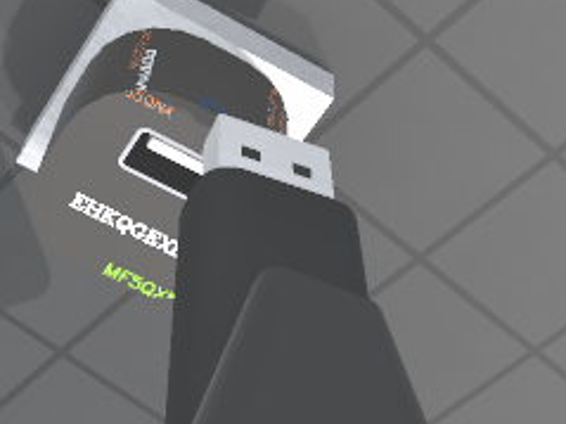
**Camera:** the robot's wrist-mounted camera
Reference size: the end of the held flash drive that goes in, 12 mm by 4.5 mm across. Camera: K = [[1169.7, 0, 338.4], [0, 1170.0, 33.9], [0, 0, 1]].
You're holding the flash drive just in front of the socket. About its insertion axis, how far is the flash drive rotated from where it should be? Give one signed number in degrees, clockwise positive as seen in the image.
-8°
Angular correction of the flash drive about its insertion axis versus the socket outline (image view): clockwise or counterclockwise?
clockwise
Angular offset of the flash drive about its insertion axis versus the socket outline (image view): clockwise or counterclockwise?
counterclockwise
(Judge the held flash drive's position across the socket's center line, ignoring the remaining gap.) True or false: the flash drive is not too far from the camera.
True
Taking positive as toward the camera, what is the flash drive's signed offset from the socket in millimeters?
+6.1 mm
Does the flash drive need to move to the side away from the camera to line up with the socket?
Yes
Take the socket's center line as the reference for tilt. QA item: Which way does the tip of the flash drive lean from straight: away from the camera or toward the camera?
The tip leans 2° away from the camera.
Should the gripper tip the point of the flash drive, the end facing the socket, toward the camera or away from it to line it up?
Toward the camera
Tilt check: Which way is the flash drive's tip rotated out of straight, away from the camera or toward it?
The tip is rotated 2° away from the camera.
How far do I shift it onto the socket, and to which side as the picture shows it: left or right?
7.8 mm to the left
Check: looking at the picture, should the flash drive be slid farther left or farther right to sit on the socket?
Farther left
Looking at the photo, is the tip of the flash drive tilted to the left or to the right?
To the left.
